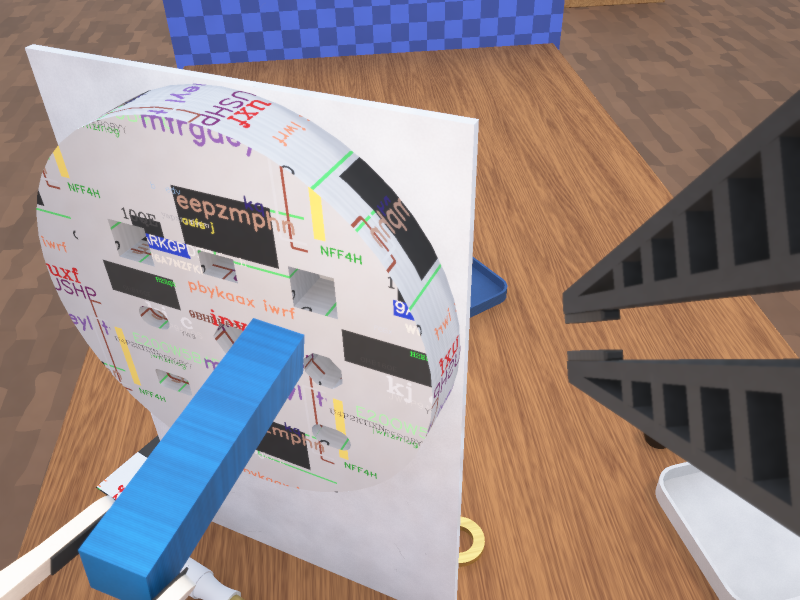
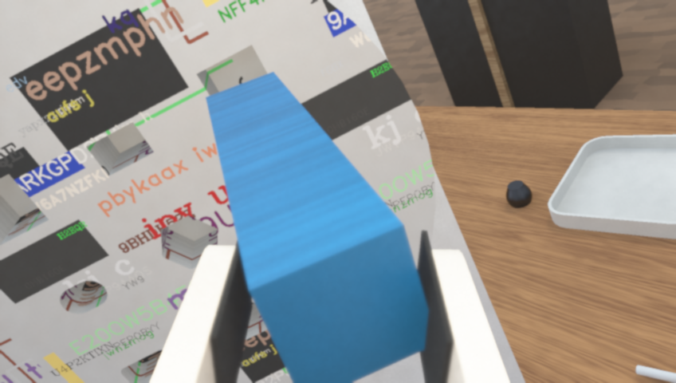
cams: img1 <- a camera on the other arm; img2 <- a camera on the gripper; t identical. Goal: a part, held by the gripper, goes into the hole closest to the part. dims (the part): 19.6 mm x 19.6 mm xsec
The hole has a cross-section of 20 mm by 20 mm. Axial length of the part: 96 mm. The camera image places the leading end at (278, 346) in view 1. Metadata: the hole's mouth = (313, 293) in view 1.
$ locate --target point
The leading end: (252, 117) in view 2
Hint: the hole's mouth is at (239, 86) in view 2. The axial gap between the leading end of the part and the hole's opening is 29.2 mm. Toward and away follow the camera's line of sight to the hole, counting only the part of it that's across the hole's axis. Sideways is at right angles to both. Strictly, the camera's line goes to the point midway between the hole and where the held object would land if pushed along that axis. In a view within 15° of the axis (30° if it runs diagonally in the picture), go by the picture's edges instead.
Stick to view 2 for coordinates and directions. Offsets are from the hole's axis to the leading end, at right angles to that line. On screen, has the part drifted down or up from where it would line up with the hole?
Down

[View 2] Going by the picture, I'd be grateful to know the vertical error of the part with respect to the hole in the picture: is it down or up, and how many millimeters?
Down, 1.0 mm

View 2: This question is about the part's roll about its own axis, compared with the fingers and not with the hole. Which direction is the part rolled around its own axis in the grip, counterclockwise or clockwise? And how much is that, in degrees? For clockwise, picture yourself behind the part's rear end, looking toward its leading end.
18.7° counterclockwise

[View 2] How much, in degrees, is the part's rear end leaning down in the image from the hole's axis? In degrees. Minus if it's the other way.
-2.3

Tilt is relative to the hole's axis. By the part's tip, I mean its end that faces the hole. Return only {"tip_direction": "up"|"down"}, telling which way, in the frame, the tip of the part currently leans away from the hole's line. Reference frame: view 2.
{"tip_direction": "down"}

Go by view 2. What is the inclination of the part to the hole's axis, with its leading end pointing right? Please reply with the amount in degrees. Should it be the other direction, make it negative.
-5.6

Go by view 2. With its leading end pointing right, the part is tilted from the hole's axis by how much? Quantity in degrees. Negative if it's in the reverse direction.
-5.6

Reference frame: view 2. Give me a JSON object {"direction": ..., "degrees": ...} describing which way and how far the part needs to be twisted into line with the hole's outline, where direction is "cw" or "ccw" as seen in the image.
{"direction": "ccw", "degrees": 8.4}

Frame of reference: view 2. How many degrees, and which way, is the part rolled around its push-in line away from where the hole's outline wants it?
8.4° clockwise.
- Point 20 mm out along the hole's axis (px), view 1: (285, 324)
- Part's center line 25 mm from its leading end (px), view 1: (245, 394)
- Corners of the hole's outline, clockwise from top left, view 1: (287, 266), (333, 278), (338, 319), (293, 306)
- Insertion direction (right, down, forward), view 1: [0.42, -0.57, 0.70]
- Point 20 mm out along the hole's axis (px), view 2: (240, 104)
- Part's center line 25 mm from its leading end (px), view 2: (266, 144)
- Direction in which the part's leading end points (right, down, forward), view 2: [-0.27, -0.38, 0.88]
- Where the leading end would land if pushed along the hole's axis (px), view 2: (249, 89)
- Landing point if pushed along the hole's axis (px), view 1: (319, 299)
